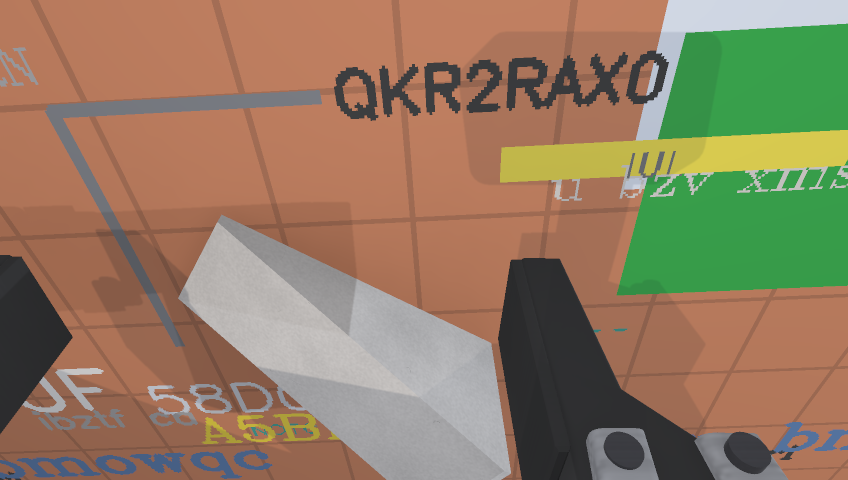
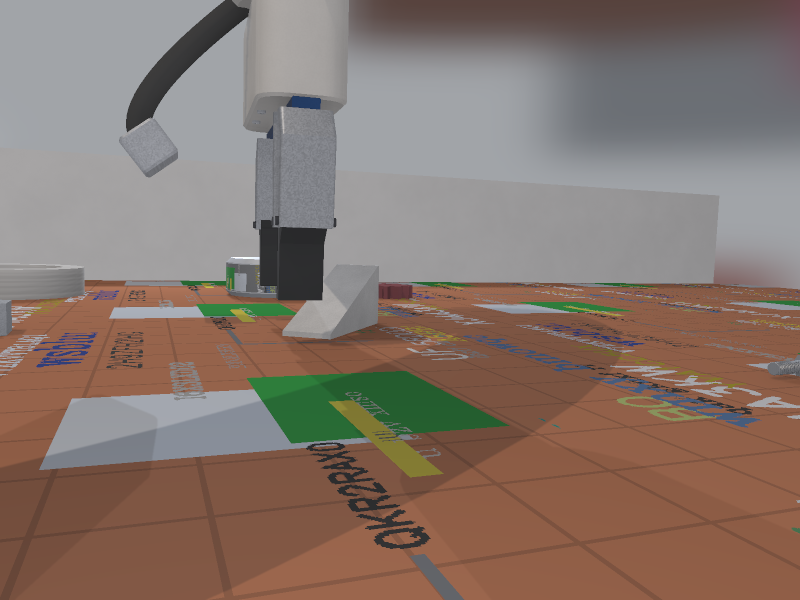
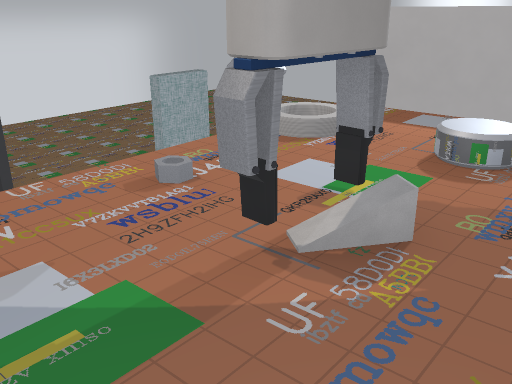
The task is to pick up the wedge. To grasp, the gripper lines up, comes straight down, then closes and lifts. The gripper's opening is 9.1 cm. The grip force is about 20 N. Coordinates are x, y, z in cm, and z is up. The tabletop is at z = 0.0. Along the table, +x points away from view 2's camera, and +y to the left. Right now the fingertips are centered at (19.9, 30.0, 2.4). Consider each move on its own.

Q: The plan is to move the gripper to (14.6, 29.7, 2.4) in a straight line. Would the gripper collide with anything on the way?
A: No

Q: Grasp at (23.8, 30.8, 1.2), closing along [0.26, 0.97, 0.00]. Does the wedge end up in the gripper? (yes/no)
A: no

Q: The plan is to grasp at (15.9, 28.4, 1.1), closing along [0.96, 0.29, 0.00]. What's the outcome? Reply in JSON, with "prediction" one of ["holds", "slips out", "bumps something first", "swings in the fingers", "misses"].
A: {"prediction": "bumps something first"}
